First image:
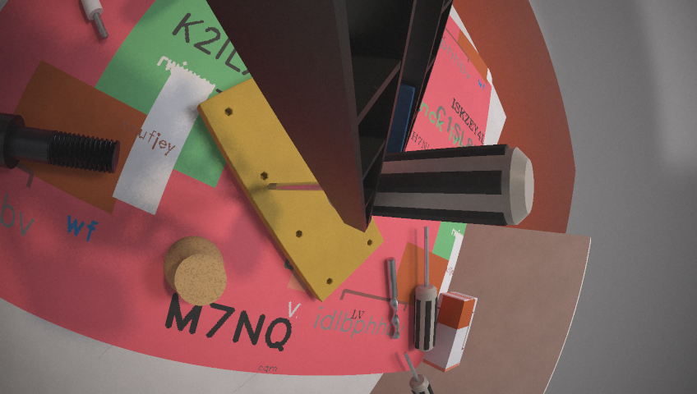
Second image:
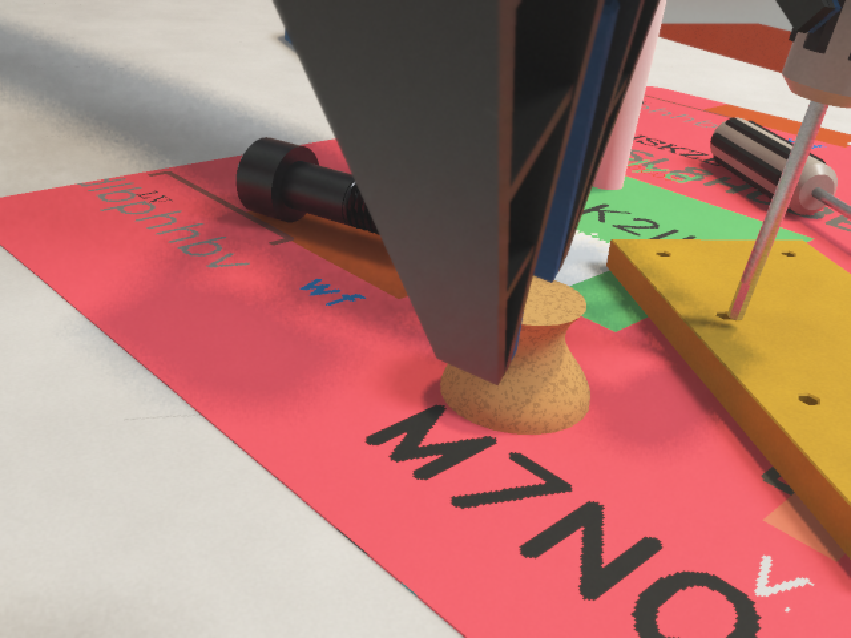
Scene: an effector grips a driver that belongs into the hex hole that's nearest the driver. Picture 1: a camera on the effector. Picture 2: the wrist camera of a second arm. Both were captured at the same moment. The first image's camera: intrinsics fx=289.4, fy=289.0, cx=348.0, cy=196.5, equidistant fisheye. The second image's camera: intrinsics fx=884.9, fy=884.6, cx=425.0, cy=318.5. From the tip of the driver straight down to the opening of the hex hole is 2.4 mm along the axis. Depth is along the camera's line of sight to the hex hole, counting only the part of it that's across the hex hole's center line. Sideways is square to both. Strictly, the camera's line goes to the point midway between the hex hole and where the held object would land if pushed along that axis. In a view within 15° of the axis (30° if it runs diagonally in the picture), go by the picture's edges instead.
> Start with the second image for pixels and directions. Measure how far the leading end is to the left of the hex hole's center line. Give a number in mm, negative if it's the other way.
-2.4
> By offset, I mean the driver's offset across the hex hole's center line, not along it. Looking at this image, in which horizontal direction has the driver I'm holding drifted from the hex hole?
To the right.
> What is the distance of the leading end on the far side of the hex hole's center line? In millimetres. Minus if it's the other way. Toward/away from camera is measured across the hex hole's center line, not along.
-5.8
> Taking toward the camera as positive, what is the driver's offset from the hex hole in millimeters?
5.8 mm
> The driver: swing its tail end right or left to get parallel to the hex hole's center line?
left
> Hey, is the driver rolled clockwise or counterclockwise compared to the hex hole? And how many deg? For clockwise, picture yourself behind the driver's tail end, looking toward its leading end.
Unclear from this view: somewhere between 11.0° clockwise and 21.0° counterclockwise. A closer look or another angle would help.
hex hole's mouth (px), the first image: [264, 176]
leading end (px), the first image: [270, 186]
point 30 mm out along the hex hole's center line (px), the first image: [287, 175]
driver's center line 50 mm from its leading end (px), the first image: [329, 186]
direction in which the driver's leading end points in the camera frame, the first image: [-0.70, -0.02, 0.72]
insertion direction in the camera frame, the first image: [-0.61, -0.05, 0.79]
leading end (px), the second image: [734, 317]
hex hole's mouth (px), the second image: [724, 315]
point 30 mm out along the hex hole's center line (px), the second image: [752, 204]
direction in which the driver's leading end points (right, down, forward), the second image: [-0.18, 0.86, 0.47]
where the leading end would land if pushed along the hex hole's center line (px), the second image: [732, 326]
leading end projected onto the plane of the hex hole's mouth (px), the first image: [268, 186]
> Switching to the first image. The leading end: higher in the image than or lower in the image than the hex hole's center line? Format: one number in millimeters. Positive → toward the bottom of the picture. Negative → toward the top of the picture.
5.8
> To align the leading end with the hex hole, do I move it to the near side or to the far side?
near side
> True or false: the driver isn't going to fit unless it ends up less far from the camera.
True
